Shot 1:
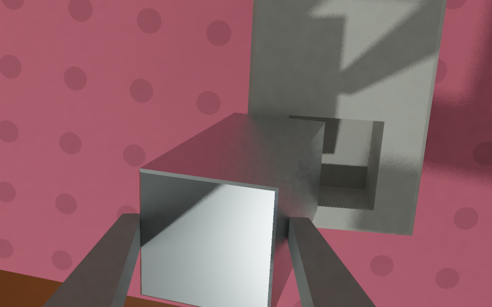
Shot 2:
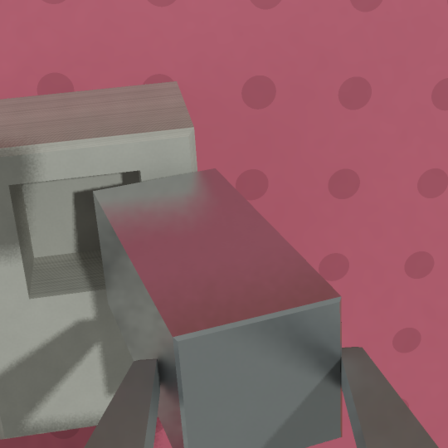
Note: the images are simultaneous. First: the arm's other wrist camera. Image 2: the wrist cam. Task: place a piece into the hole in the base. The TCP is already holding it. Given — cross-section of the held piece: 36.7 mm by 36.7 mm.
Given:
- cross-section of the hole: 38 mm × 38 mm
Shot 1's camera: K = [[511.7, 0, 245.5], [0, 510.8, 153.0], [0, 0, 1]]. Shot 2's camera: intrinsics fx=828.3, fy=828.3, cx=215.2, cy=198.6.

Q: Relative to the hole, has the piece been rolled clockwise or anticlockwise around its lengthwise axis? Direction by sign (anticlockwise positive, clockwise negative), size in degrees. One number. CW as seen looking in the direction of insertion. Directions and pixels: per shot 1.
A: 0

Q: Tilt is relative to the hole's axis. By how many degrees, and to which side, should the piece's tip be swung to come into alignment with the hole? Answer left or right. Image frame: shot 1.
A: 11 degrees, left

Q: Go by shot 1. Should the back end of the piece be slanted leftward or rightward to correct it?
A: It should be slanted rightward.

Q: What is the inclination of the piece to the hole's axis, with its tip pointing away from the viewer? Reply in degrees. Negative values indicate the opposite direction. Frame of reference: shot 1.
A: 1

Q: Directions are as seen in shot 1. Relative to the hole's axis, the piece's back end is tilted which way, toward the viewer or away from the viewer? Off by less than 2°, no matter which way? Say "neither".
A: neither

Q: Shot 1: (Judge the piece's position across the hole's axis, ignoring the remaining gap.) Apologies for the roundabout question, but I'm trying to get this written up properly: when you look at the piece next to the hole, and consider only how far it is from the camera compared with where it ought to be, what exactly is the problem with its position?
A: It's too close to the camera

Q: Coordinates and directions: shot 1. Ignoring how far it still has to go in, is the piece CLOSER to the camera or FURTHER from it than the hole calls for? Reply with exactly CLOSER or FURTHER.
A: CLOSER
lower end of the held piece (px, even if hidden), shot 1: [276, 160]
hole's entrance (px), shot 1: [332, 163]
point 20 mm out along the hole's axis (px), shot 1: [335, 178]
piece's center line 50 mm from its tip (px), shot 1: [240, 202]
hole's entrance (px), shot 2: [83, 236]
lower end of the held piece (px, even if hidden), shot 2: [160, 235]
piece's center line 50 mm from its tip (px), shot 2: [214, 316]
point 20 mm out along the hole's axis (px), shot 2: [83, 267]
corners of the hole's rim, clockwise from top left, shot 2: [8, 185], [140, 170], [152, 283], [29, 299]
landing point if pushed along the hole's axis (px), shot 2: [159, 229]
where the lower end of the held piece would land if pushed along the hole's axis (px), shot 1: [276, 158]
